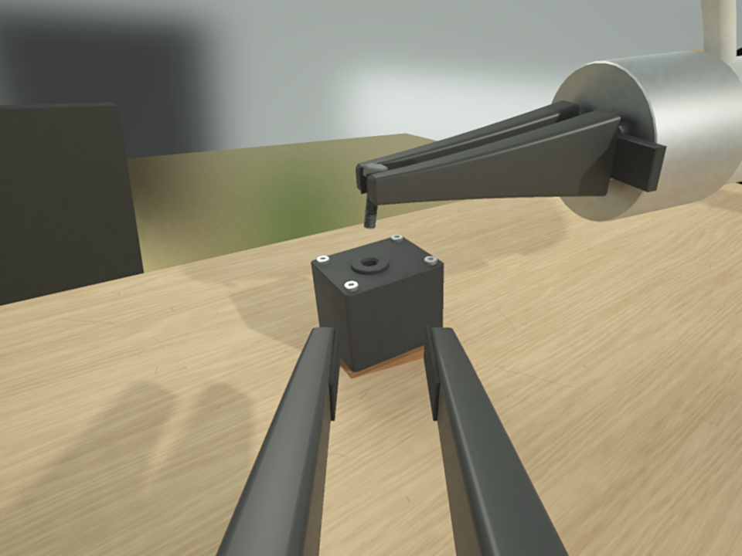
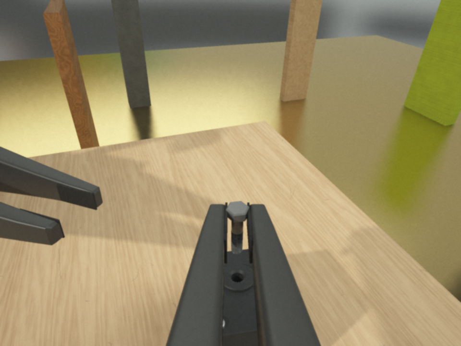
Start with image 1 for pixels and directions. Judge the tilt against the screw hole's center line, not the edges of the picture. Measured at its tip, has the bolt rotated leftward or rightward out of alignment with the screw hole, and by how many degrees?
Leftward, 9°

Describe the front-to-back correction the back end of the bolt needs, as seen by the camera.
Leaning toward the camera

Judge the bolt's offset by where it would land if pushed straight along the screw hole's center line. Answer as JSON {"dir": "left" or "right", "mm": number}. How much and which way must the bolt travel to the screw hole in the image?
{"dir": "left", "mm": 0.9}

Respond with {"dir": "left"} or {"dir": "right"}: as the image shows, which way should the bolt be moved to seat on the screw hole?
{"dir": "left"}

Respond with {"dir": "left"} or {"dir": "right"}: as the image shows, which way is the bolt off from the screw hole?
{"dir": "right"}
